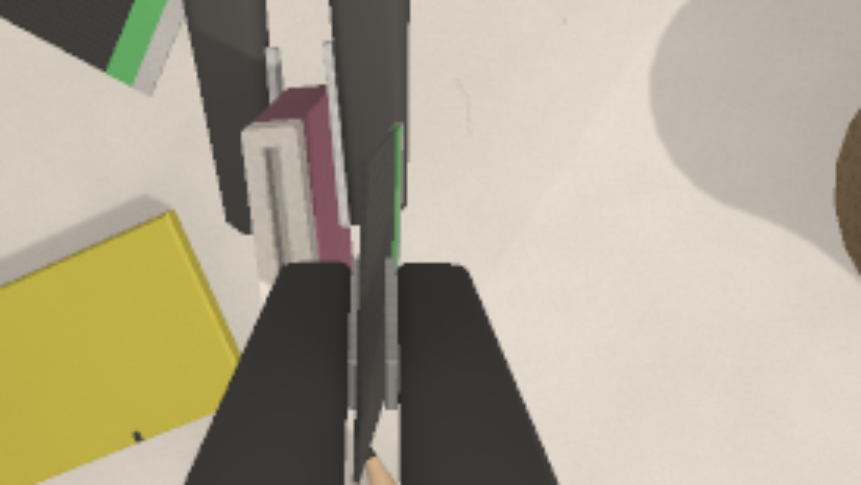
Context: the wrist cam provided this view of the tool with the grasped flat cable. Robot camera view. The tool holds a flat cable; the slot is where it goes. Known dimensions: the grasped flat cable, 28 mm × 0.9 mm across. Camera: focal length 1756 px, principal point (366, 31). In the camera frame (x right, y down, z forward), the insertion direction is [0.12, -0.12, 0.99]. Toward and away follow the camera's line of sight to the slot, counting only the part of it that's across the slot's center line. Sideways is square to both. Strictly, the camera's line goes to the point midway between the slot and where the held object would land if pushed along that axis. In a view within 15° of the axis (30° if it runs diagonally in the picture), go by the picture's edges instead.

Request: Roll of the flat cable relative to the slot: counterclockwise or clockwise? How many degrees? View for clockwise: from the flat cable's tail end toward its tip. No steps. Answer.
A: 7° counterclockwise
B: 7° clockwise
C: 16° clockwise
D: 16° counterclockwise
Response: B
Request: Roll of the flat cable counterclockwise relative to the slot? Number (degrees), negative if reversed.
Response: -7
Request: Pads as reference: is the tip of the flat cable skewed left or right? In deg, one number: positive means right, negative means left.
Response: 4
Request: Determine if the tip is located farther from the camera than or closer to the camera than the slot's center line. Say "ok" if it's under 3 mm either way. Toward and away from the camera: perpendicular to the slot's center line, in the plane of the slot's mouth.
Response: Closer
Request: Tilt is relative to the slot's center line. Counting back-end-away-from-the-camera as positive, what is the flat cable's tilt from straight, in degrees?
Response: -7 degrees
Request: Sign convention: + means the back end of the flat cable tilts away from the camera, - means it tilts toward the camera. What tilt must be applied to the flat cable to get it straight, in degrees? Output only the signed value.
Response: +7
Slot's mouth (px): (284, 268)
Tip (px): (396, 244)
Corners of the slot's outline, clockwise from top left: (263, 149), (277, 148), (305, 385), (292, 386)
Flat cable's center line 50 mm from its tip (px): (360, 322)
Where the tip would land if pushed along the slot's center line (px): (399, 238)
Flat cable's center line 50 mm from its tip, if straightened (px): (337, 385)
